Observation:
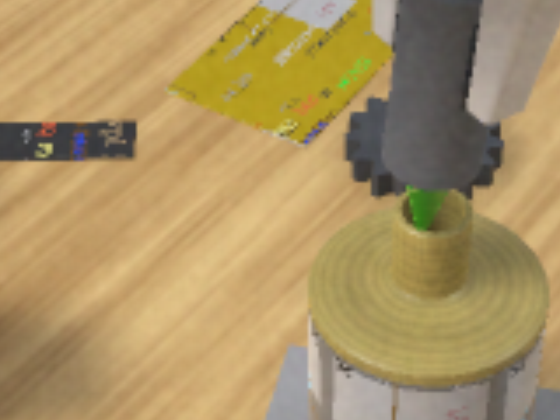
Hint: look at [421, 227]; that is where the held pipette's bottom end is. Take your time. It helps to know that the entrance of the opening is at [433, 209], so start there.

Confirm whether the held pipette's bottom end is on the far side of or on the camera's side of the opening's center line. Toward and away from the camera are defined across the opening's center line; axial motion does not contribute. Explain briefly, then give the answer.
Tip at [421, 227], opening at [433, 209]
Gap along the axis ≈ 3.2 mm
Pushed straight in, it lands at [420, 238]
Its miss has a component of 29.8 px towards the camera
Scale that way ≈ 3.36 px/mm
Offset = 29.8 / 3.36 = 8.9 mm
So: camera's side
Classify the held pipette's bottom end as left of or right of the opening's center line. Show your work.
Tip at [421, 227], opening at [433, 209]
Gap along the axis ≈ 3.2 mm
Pushed straight in, it lands at [420, 238]
Its miss has a component of 11.0 px left
Scale that way ≈ 4.92 px/mm
Offset = 11.0 / 4.92 = 2.2 mm
So: left
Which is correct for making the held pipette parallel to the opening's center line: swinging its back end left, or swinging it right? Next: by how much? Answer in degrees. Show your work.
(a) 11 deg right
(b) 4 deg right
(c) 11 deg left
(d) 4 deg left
Tip at [421, 227]
50 mm back along its center line: [452, 20]
If it were straight, that would be at [433, 23]
The difference has a component of 18.2 px right
At about 5.61 px/mm, that's 18.2 / 5.61 = 3.2 mm
Its back end leans asin(3.2 / 50) = 4° that way, so its tip points left
So: d
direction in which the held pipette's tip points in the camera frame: [-0.06, 0.71, 0.70]
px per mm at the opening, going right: 4.9
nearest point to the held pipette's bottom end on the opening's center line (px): [434, 198]
